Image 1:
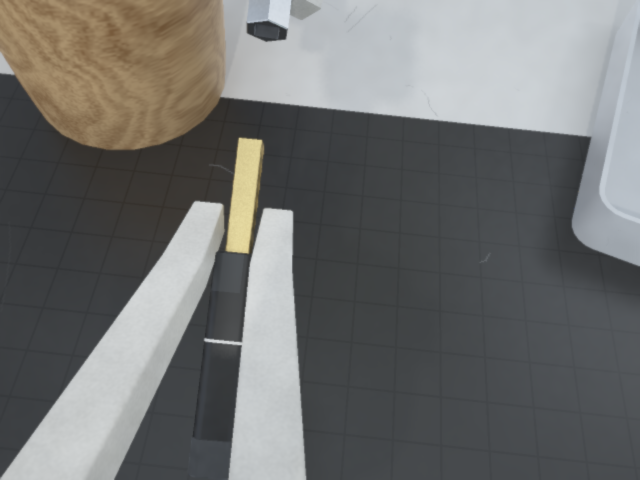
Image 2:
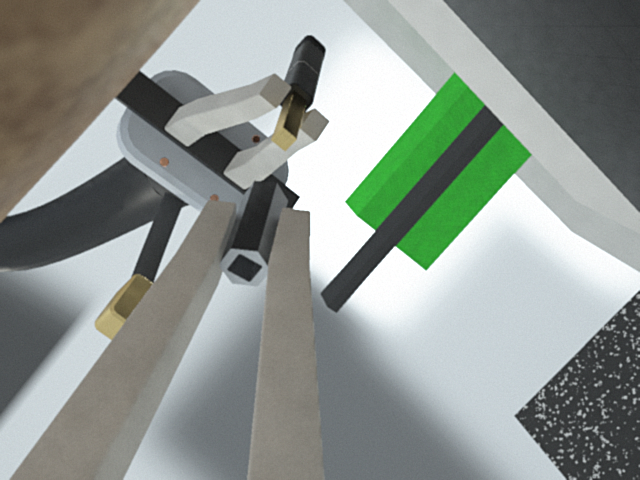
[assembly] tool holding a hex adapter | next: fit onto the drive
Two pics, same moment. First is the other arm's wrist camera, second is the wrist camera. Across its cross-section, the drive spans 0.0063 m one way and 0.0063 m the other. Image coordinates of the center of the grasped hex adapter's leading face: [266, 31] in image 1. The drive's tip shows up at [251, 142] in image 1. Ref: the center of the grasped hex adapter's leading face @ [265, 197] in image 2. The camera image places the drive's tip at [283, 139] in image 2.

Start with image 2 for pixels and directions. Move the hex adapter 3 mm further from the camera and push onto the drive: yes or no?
No. That move goes the wrong way. Turn the hex adapter 8 deg clockwise, as seen from its back end. Shift the hex adapter 3 mm nearer to the camera. Then guide it straight on.
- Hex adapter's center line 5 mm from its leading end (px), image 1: [268, 14]
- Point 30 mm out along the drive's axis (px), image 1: [263, 39]
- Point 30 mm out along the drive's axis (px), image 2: [269, 188]
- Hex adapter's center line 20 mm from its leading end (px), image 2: [253, 239]
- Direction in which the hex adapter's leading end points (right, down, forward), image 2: [0.09, -0.61, 0.79]
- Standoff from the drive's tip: 31 mm
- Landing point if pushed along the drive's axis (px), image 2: [281, 146]
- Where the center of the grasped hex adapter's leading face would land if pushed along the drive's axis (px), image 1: [254, 139]
